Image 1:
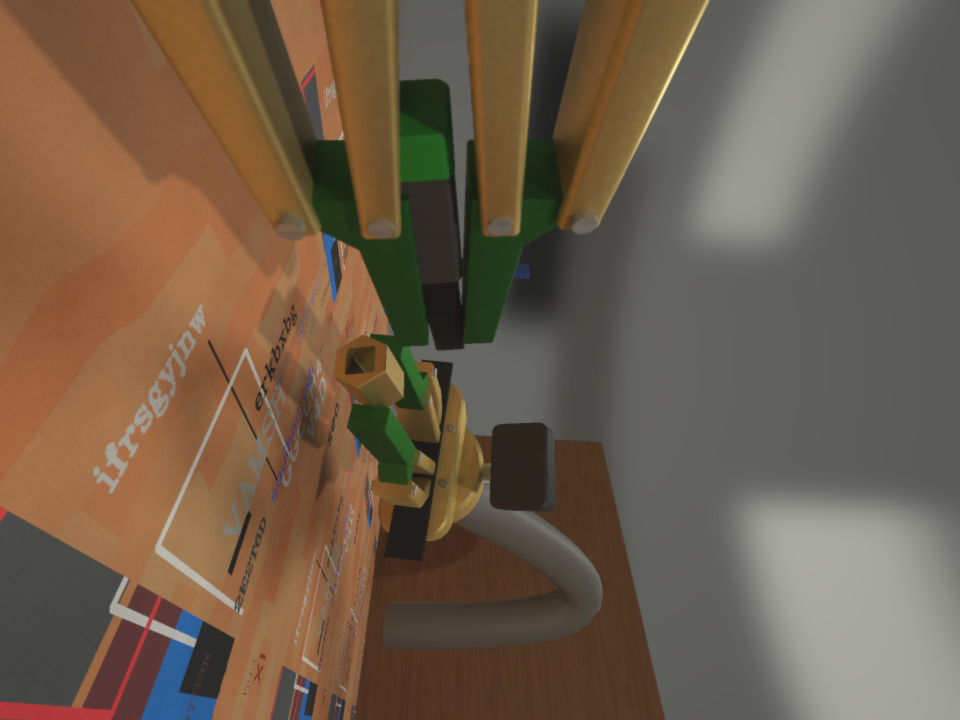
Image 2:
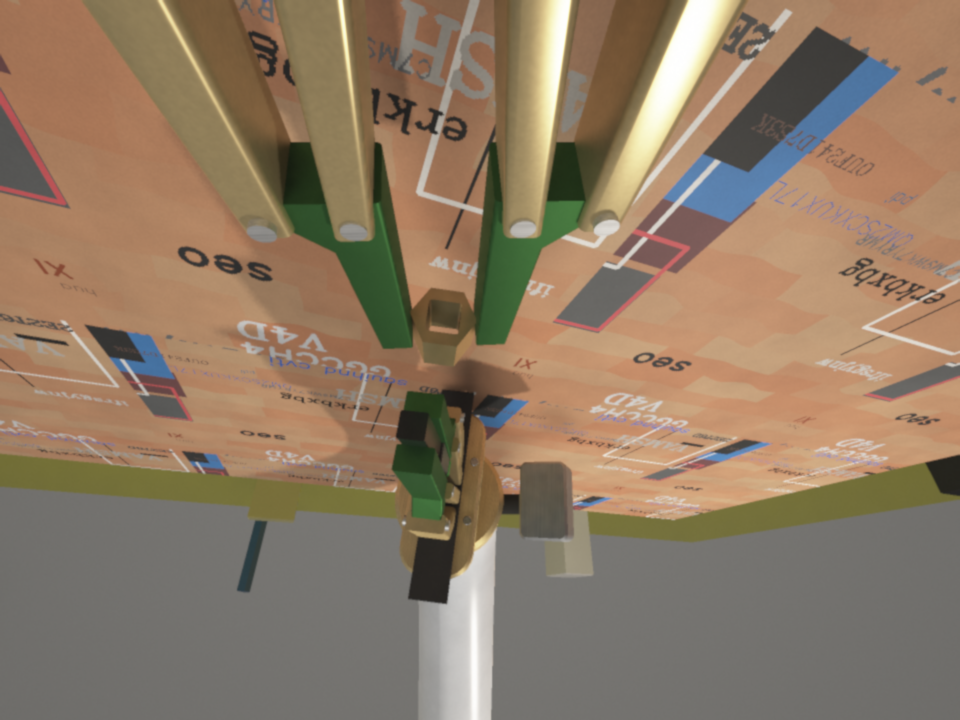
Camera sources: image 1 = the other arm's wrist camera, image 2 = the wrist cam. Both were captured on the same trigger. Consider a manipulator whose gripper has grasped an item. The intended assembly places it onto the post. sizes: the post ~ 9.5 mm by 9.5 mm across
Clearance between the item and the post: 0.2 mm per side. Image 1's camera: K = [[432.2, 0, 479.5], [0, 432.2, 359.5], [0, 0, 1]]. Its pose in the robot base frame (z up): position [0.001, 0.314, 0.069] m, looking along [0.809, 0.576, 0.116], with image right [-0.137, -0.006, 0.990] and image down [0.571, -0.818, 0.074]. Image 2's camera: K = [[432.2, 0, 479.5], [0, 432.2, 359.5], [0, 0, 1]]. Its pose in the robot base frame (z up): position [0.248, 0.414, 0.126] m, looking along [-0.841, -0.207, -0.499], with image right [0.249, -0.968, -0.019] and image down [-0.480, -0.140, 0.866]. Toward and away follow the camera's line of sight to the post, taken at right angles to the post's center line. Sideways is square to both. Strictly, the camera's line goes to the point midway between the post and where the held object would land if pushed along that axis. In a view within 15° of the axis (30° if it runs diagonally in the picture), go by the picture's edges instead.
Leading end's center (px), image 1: [360, 360]
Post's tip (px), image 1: [449, 336]
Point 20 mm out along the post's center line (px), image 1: [453, 357]
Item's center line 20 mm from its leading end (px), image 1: [379, 384]
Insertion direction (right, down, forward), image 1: [-0.01, -0.35, -0.94]
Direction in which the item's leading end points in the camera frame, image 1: [-0.10, -0.45, -0.89]
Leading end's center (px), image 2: [442, 340]
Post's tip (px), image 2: [412, 425]
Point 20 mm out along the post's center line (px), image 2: [401, 408]
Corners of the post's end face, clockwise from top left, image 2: [400, 409], [429, 412], [424, 441], [395, 438]
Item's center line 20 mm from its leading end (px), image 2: [443, 319]
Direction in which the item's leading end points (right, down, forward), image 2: [-0.10, 0.27, 0.96]
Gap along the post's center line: 2 mm
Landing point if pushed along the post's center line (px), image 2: [442, 343]
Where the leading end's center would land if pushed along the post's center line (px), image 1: [358, 358]
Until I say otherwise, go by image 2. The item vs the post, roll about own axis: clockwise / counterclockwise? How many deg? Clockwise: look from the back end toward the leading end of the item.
0°
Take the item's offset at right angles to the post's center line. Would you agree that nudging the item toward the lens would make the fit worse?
No
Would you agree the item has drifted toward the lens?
No
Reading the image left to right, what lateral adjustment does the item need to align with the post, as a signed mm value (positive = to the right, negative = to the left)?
-19 mm
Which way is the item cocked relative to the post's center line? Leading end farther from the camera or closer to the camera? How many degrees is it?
Farther, 8°
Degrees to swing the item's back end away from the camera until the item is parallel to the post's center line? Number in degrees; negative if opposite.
+8
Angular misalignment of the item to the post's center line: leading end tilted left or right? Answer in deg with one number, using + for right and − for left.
-4
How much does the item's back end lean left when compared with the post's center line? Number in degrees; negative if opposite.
-4
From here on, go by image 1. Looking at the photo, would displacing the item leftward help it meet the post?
No
